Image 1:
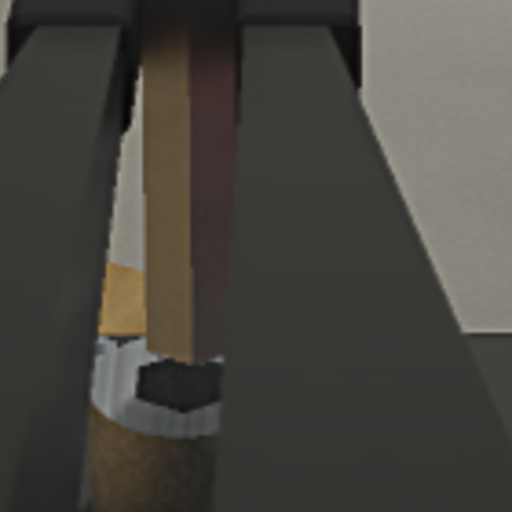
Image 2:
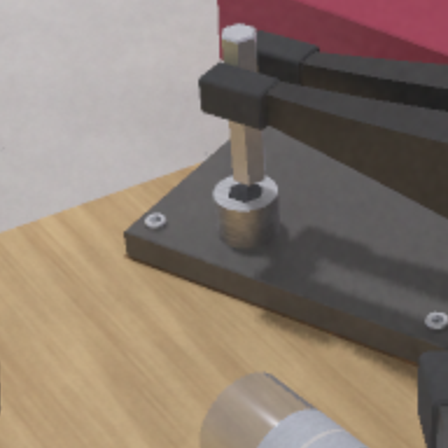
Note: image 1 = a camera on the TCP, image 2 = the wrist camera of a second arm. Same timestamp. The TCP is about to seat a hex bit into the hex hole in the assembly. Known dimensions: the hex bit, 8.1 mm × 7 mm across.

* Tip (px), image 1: (194,341)
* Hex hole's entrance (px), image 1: (185,382)
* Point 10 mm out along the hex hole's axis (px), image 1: (184,263)
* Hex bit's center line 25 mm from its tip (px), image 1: (191,33)
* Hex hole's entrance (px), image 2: (245,191)
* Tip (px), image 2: (250,176)
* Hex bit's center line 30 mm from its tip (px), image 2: (241,62)
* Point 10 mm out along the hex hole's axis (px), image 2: (242,155)
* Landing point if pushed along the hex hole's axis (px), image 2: (251,191)
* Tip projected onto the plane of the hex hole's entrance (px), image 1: (194,389)
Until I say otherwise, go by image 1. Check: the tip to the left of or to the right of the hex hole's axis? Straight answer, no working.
Right
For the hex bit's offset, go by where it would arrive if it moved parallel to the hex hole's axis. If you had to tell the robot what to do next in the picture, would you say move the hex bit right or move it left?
I'd say move it left.
